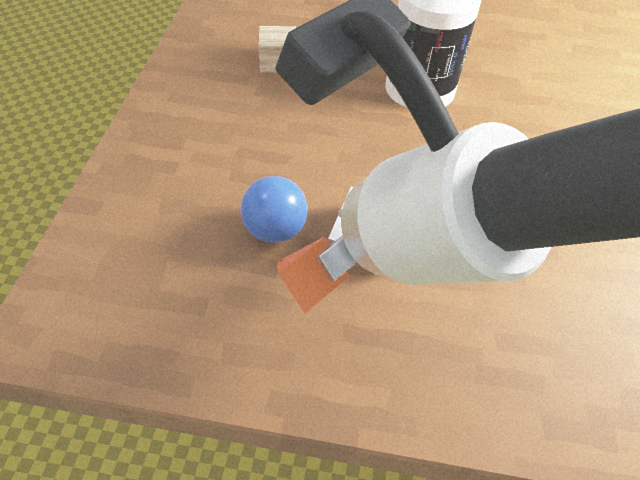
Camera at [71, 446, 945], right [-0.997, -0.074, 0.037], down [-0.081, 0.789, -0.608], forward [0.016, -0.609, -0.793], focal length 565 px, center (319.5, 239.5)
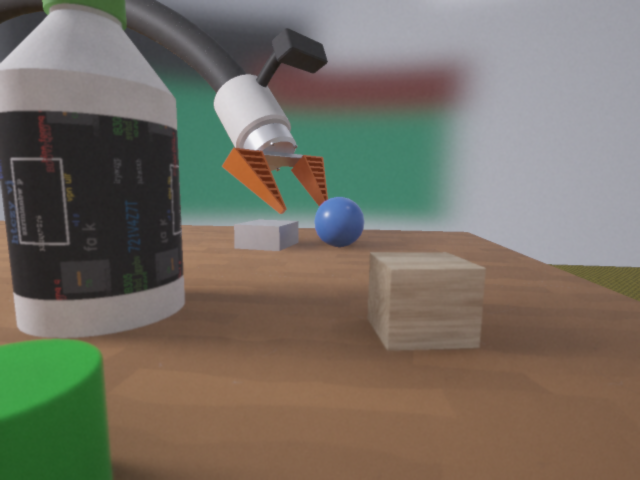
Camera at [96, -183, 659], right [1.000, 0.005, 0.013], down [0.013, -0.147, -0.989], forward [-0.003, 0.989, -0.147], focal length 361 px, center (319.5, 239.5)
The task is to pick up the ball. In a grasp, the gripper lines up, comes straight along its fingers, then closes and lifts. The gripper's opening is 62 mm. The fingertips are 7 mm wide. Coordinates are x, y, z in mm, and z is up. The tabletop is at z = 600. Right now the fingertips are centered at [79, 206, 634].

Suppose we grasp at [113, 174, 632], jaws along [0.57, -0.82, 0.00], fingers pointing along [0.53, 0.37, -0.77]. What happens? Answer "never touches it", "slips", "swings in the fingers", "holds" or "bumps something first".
holds
